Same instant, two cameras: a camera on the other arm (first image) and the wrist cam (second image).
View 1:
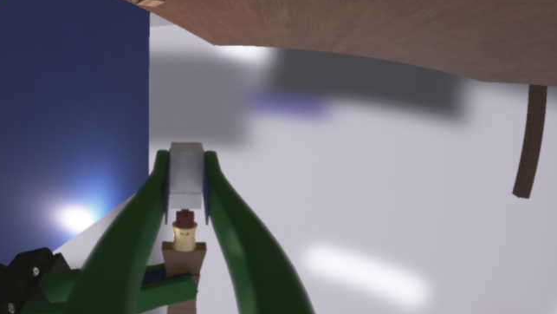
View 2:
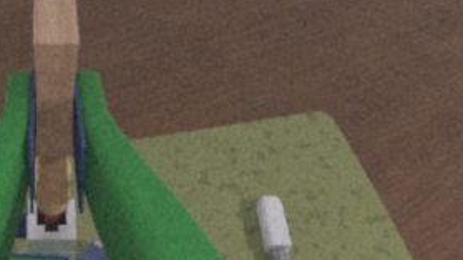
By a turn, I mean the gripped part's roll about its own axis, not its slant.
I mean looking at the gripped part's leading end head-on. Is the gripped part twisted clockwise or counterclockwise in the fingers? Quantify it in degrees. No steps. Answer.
0 deg
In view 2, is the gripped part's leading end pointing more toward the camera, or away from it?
Away
